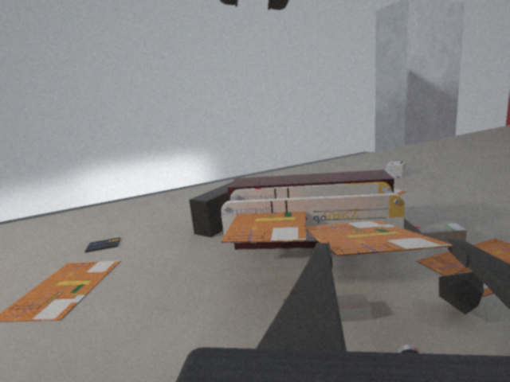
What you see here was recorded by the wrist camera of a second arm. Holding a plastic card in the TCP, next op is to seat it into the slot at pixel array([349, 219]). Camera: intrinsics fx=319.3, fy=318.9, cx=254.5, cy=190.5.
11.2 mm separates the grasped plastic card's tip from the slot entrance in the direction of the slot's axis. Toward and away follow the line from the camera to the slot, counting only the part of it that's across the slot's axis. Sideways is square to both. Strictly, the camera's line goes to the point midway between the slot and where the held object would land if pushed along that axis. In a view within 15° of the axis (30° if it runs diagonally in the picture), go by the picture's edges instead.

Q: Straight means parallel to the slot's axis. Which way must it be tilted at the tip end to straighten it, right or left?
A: right
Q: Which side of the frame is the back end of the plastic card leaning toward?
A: Right
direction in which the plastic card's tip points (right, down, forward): [-0.03, -0.04, 1.00]
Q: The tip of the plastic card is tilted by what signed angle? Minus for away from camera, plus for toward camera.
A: -9.3°
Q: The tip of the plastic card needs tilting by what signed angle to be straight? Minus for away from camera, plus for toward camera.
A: +9.3°
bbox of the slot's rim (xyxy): [314, 217, 386, 221]
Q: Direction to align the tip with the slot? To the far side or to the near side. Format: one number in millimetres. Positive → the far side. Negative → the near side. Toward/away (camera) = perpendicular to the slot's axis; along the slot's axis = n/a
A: 3
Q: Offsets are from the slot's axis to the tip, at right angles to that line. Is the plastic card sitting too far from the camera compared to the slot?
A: No
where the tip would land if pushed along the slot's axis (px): (338, 218)
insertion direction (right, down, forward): [0.14, -0.27, 0.95]
